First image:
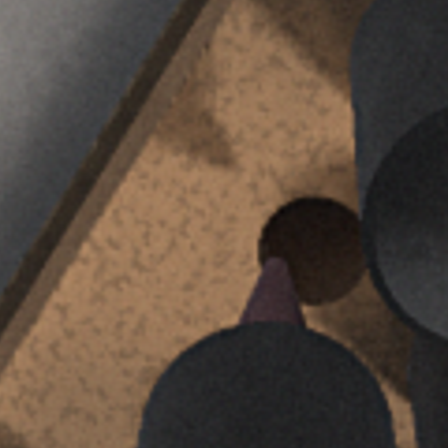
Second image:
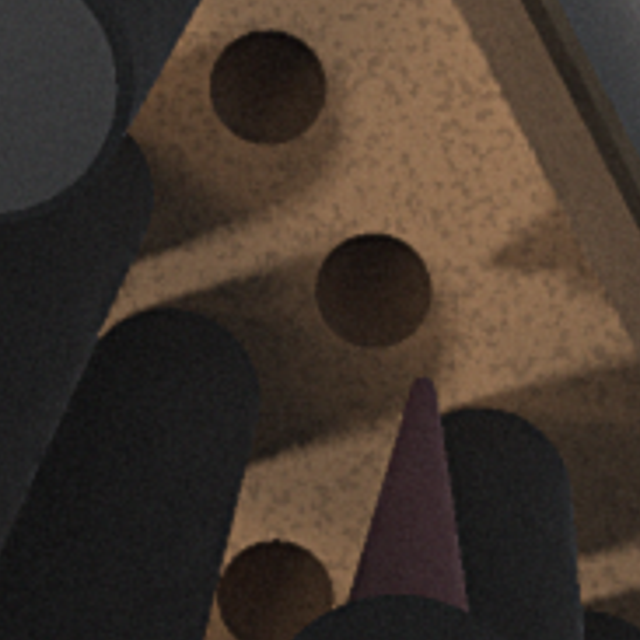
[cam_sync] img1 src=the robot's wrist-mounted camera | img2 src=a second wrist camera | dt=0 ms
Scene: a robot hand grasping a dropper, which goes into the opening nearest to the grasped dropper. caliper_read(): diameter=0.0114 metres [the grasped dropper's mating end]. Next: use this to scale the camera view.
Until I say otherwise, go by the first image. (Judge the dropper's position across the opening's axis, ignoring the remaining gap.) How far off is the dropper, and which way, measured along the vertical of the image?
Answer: 4.7 mm toward the top

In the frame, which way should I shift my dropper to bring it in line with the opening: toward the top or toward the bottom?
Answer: bottom

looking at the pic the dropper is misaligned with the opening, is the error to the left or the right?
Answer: to the left

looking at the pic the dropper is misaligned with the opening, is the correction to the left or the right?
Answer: to the right

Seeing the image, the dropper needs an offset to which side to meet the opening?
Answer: The right
